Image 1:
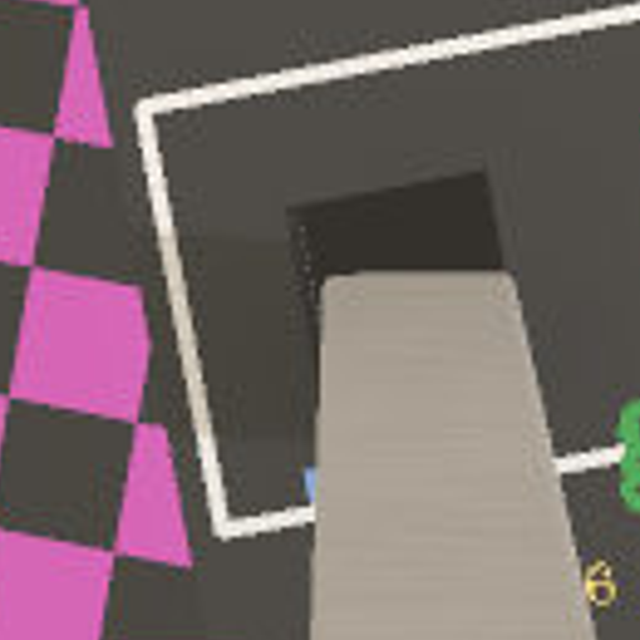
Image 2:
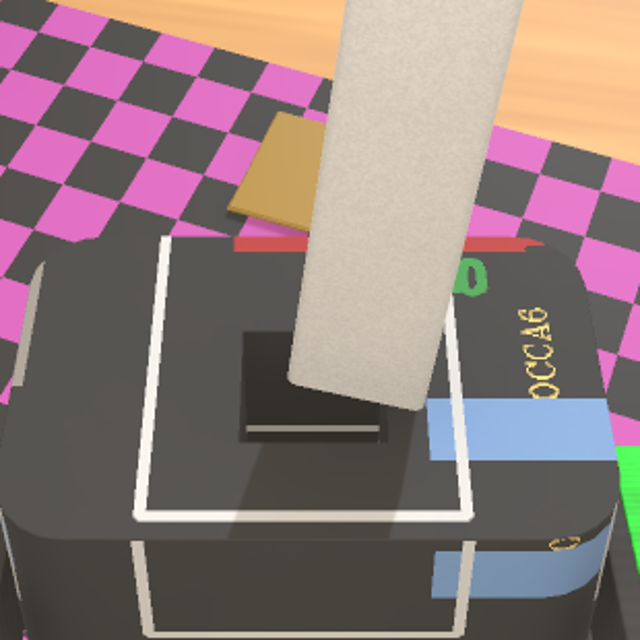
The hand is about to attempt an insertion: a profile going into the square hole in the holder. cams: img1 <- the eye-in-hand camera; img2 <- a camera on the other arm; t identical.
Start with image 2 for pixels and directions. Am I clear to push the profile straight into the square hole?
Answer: Not yet. Tilt the profile's back end 6.3 degrees to the left, pivoting on its tip. Roll it 10.6 degrees anticlockwise, as seen from its back end. Shift the profile 3.8 mm to the left. Then push it straight in.

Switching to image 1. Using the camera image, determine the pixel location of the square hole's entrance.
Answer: (404, 289)

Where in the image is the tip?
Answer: (419, 368)

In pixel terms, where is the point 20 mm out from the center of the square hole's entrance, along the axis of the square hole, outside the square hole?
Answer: (398, 327)

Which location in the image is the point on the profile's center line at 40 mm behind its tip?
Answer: (437, 578)

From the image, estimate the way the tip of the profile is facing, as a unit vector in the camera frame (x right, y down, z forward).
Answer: [-0.03, -0.08, 1.00]

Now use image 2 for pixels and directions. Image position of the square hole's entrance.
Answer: (313, 385)

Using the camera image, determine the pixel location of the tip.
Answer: (365, 347)

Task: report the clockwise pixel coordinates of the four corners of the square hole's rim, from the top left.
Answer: (243, 331), (383, 331), (388, 442), (238, 442)

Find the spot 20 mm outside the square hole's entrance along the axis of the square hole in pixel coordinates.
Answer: (314, 189)

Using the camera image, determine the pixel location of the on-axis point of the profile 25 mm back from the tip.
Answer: (418, 80)

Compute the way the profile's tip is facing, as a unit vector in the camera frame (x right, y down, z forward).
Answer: [-0.11, 0.74, 0.66]

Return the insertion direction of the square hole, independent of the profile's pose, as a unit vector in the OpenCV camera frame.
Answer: [0.00, 0.74, 0.67]

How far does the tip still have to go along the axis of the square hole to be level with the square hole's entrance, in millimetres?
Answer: 4.1 mm

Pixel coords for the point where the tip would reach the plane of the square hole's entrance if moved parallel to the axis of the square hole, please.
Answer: (363, 384)

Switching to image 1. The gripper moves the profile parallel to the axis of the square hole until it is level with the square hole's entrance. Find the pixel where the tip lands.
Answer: (420, 359)

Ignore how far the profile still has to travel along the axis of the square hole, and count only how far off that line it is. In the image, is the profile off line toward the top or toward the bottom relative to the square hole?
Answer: Toward the bottom
